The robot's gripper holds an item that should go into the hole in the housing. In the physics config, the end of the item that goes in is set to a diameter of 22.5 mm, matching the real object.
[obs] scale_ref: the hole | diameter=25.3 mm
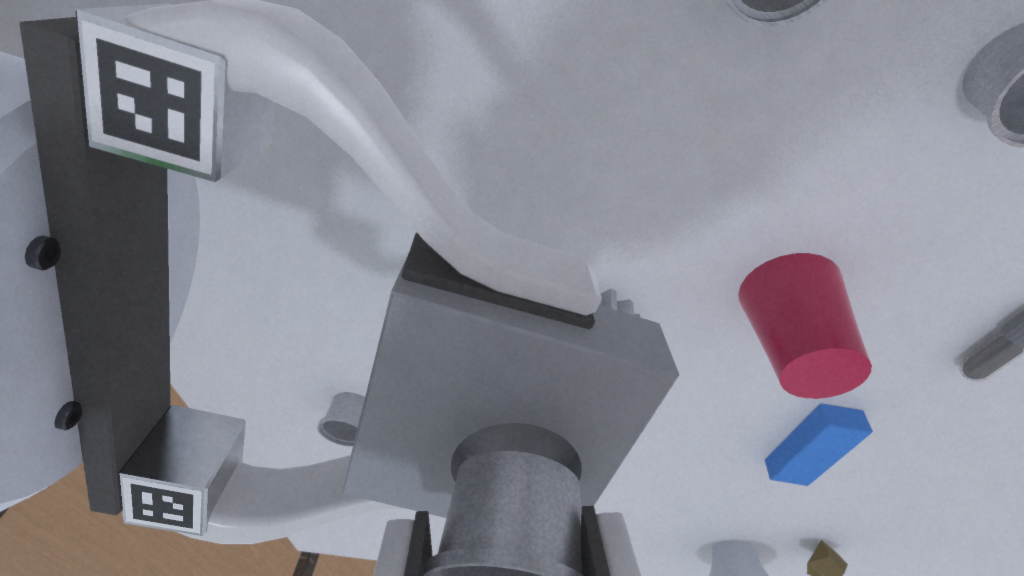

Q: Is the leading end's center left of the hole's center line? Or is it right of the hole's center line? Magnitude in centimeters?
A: 0.05 cm right

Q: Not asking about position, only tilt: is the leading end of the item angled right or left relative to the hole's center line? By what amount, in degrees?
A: 4.8 degrees right

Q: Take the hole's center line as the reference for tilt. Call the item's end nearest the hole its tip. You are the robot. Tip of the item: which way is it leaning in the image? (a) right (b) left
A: a

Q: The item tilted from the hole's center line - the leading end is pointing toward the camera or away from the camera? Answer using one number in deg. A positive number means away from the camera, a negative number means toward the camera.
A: -13.5

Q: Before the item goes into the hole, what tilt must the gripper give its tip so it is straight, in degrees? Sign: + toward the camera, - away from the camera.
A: -13.5°

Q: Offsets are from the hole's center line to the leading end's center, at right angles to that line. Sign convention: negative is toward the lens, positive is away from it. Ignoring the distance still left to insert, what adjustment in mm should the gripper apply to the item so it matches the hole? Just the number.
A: 2.1

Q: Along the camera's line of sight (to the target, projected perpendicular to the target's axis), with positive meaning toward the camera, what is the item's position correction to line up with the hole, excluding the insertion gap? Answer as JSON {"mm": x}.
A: {"mm": -2.1}
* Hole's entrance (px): (515, 470)
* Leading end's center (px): (518, 482)
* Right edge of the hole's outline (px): (581, 472)
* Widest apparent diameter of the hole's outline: 131 px
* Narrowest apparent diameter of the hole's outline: 89 px
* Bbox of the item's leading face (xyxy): [458, 451, 579, 508]
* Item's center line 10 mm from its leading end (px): (511, 538)
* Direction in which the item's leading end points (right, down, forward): [0.12, -0.69, 0.72]
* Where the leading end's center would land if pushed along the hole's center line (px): (518, 463)
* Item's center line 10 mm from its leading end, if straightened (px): (517, 532)
